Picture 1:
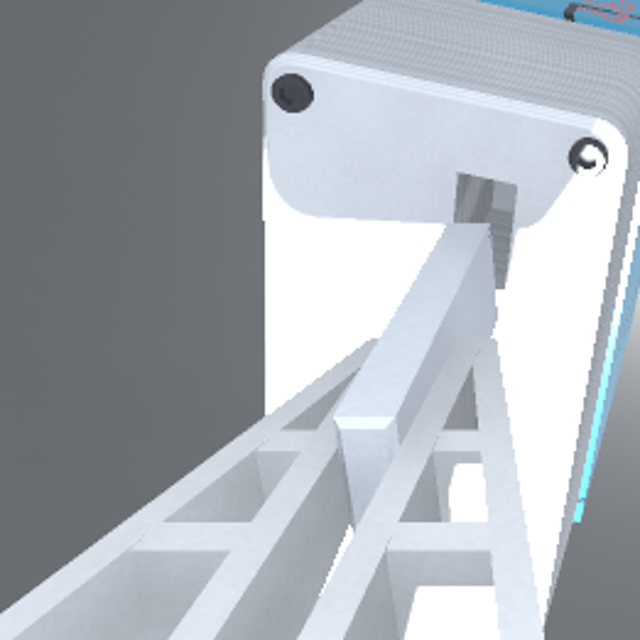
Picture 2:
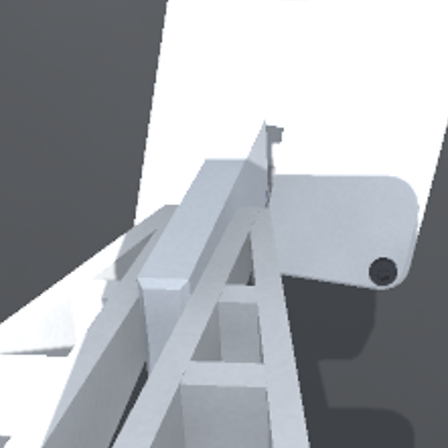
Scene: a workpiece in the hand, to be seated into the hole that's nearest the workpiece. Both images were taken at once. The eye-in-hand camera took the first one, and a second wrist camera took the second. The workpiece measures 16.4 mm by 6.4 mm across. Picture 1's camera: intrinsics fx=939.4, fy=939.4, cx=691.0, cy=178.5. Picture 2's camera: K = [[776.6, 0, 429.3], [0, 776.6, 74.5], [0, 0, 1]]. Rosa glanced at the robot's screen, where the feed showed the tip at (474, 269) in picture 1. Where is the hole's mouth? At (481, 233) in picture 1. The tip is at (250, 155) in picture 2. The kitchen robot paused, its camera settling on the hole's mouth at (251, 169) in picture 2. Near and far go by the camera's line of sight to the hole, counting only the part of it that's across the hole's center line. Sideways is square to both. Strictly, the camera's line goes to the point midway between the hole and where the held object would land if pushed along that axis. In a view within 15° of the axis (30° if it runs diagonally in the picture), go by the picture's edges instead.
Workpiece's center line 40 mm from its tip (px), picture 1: (398, 430)
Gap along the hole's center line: 3.6 mm

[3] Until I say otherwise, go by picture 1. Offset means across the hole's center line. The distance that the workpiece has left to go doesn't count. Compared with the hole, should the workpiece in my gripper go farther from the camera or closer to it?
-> It should go closer to the camera.

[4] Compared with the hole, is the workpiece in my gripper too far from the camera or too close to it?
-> It's too far from the camera.

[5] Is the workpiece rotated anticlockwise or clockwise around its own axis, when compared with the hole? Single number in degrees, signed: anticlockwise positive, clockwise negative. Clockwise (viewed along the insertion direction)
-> 11

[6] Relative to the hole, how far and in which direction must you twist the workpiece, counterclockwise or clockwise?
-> Twist it 11° clockwise.
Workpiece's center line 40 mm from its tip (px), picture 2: (188, 289)
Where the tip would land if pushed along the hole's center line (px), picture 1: (481, 257)
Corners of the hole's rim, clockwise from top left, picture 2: (235, 118), (284, 127), (266, 217), (218, 209)
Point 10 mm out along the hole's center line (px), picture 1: (461, 266)

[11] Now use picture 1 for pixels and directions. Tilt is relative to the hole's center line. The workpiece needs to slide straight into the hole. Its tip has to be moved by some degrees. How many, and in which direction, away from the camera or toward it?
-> 6 degrees, toward the camera.

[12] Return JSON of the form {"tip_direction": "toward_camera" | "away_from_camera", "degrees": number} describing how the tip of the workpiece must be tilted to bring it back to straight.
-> {"tip_direction": "toward_camera", "degrees": 6}

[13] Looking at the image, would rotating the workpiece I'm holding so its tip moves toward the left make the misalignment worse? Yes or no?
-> Yes

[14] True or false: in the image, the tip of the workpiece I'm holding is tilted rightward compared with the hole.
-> False
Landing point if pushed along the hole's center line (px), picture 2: (253, 147)
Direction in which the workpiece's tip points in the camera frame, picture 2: [0.00, -0.36, 0.93]
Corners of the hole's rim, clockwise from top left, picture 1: (457, 172), (517, 185), (504, 290), (448, 278)
